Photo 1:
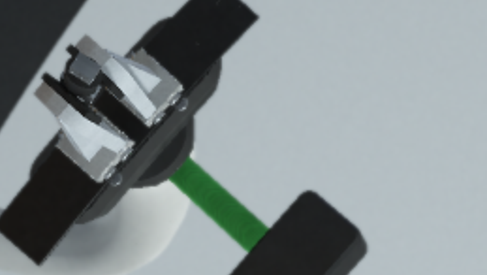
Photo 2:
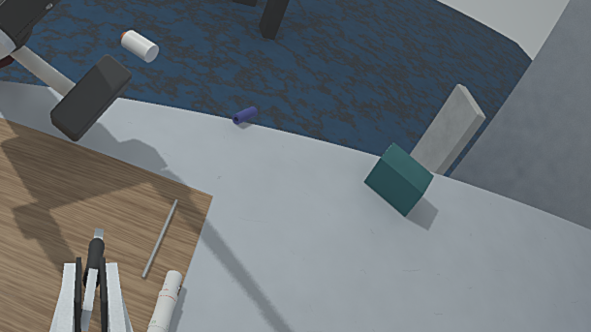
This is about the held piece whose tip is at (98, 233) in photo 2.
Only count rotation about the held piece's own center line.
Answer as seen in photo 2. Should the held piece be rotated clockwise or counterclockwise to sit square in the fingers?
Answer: Counterclockwise
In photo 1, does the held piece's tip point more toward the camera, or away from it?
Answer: Toward
